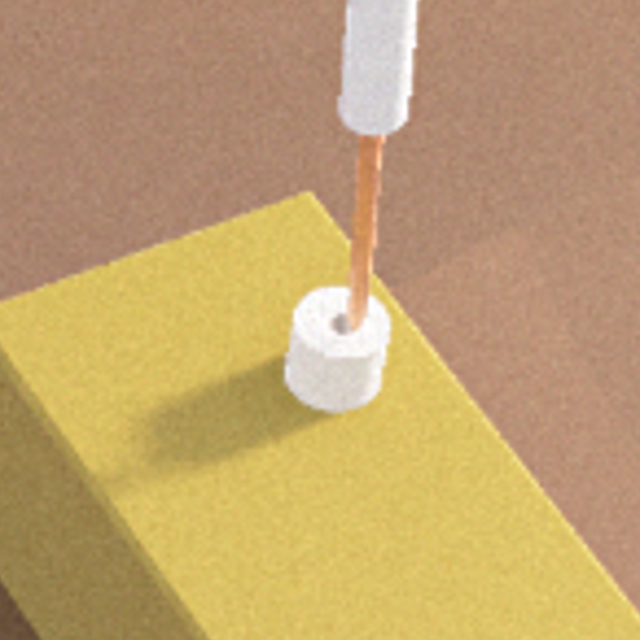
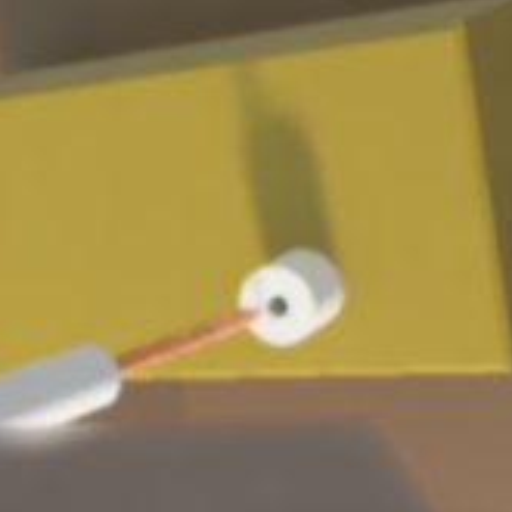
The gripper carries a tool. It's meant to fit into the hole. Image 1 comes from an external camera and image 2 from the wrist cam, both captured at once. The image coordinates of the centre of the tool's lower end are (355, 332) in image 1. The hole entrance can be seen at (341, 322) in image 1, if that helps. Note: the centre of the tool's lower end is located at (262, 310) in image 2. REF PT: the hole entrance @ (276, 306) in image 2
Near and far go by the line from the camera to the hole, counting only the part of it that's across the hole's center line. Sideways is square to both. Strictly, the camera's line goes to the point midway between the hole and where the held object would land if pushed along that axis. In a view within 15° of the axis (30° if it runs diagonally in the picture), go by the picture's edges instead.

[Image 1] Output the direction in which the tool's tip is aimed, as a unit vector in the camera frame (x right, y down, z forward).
[0.10, 0.59, 0.80]
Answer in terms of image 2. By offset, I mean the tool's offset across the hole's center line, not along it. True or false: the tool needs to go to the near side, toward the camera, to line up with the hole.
True
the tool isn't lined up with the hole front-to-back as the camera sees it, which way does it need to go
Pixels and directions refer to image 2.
forward, toward the camera
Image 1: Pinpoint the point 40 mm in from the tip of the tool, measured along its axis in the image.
(376, 70)
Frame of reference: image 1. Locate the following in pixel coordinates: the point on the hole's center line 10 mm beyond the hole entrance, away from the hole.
(354, 253)
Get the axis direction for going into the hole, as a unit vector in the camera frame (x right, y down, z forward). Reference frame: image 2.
[0.59, -0.27, 0.76]
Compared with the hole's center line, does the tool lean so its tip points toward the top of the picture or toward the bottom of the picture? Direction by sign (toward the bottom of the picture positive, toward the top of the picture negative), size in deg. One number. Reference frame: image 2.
6
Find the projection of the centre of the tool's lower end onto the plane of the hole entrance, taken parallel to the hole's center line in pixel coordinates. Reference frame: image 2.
(263, 310)
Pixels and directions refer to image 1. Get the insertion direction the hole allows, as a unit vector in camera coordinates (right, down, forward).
[0.02, 0.65, 0.76]
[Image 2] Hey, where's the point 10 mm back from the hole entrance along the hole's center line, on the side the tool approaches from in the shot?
(237, 331)
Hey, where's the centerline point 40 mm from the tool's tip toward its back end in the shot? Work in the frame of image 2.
(59, 387)
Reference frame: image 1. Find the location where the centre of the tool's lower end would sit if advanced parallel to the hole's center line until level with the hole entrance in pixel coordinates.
(355, 334)
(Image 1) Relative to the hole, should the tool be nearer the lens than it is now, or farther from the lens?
Farther
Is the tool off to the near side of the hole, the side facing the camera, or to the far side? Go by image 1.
near
